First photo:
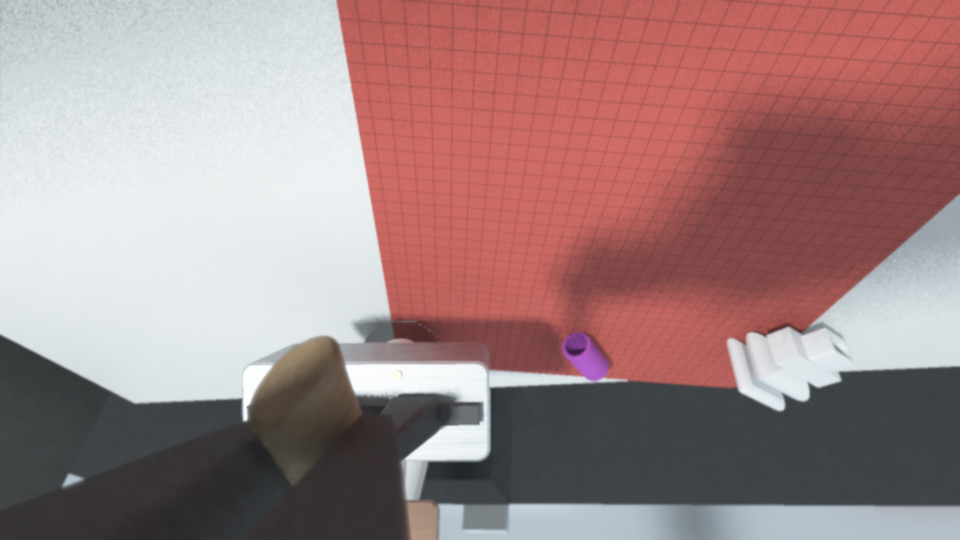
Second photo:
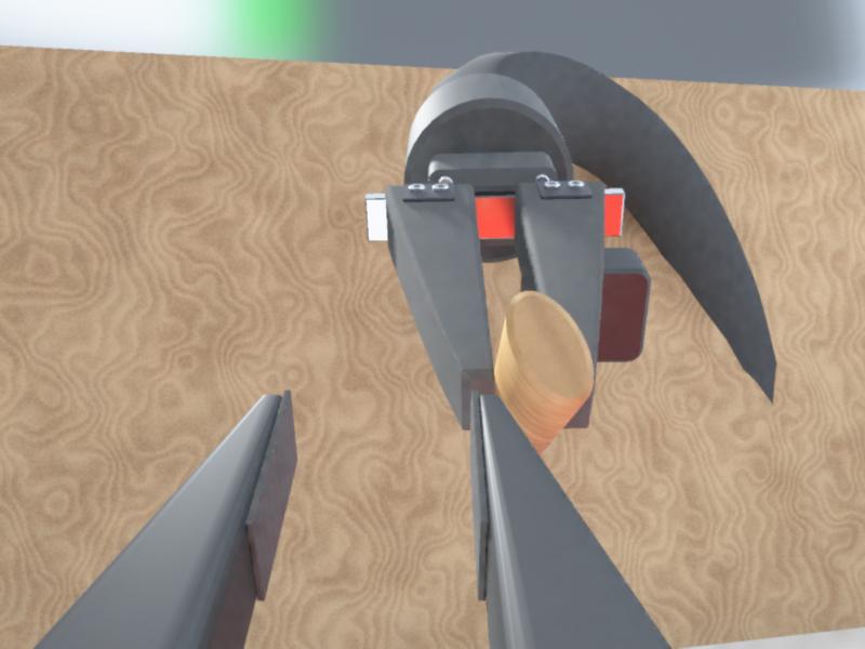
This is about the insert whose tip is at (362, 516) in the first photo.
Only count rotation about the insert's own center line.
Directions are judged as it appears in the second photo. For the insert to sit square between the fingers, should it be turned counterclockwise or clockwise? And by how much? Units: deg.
clockwise, 25°
